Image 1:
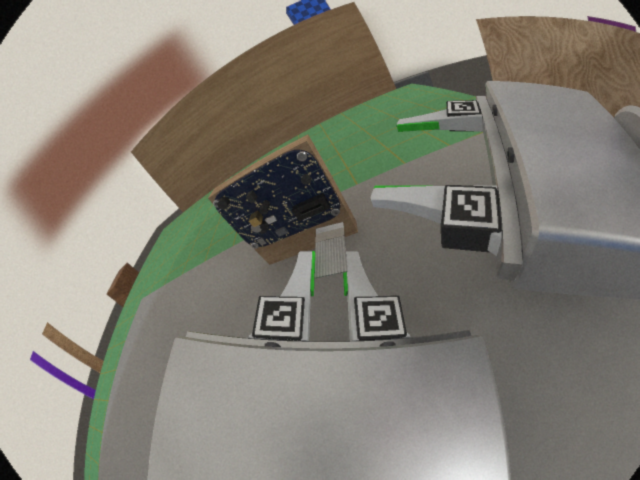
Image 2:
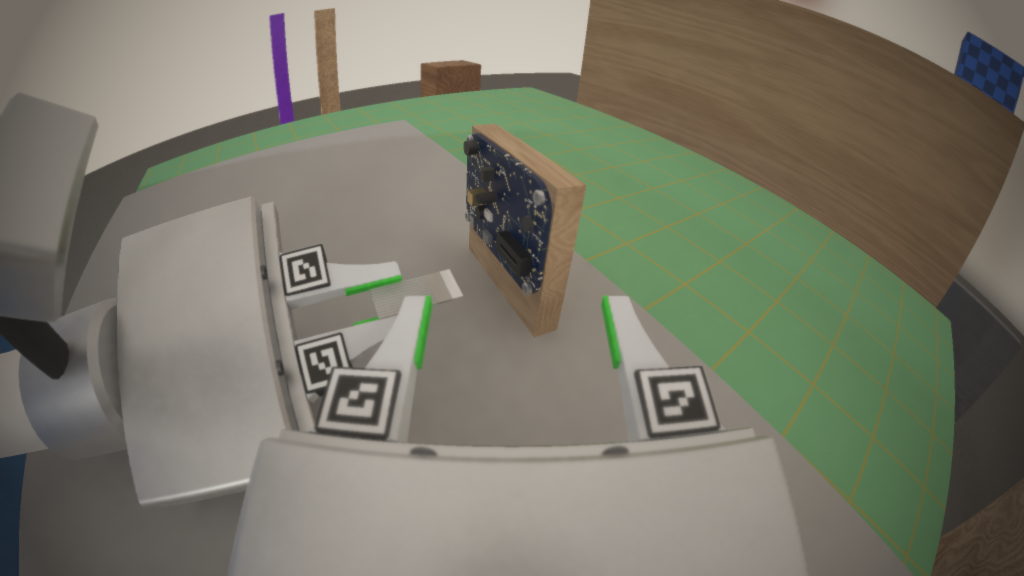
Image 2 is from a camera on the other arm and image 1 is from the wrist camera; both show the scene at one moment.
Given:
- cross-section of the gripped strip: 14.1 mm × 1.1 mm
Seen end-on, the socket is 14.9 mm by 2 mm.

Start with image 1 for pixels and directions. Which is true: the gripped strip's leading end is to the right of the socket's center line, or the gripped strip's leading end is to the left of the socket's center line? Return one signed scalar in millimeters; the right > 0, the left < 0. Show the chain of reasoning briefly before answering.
Tip at (329, 226), socket at (310, 209)
Gap along the axis ≈ 29.4 mm
Pushed straight in, it lands at (328, 195)
Its miss has a component of 17.6 px to the right
Scale that way ≈ 1.63 px/mm
Offset = 17.6 / 1.63 = 10.8 mm
=> 10.8
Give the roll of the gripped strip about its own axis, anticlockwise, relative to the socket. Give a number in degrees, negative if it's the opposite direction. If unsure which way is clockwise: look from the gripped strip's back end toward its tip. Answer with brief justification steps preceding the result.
Across its tip, its midline runs from (316, 229) to (343, 222)
Matched to the socket, that would run from (317, 231) to (342, 221)
So it's rolled about 9° clockwise
=> -9
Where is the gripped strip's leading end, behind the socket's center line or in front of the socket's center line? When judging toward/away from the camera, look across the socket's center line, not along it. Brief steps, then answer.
Image 1: tip at (329, 226), socket at (310, 209)
Image 2: tip at (456, 283), socket at (507, 254)
Let g be the gap along the axis, d the offset away from image 1's camera, and s the offset to the right in image 1
s ≈ 10.8 mm
In image 1 it looks 7.7 mm out along the axis: 0.58 g + 0.81 d - 0.05 s = 7.7
In image 2 it looks 21.1 mm out along the axis: 0.91 g + 0.38 d - 0.15 s = 21.1
Solving: g = 29.6 mm, d = -11.0 mm
=> in front
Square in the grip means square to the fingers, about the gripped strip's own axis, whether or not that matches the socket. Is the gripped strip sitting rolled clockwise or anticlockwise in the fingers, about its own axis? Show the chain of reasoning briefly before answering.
Across its tip, its midline runs from (316, 229) to (343, 222)
Square in the fingers, that would run from (315, 226) to (343, 226)
So it's rolled about 18° anticlockwise
=> anticlockwise
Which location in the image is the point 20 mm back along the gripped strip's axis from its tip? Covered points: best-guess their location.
(330, 255)
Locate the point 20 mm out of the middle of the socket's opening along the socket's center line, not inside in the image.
(309, 230)
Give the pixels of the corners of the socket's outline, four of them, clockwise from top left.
(299, 212), (320, 203), (322, 206), (301, 215)
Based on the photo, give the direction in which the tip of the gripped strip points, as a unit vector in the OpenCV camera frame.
[0.00, -0.70, 0.72]
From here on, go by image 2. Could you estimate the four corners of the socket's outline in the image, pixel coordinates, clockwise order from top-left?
(500, 243), (516, 262), (515, 265), (500, 247)
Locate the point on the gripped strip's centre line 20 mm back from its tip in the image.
(404, 296)
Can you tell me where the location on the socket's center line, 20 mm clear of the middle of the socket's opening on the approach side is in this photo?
(464, 264)
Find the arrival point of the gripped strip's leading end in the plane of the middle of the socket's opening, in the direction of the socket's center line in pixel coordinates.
(525, 265)
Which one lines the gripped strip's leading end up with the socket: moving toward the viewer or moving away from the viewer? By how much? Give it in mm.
14.0 mm away
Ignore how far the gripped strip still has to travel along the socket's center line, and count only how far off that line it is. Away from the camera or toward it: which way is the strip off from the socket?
toward
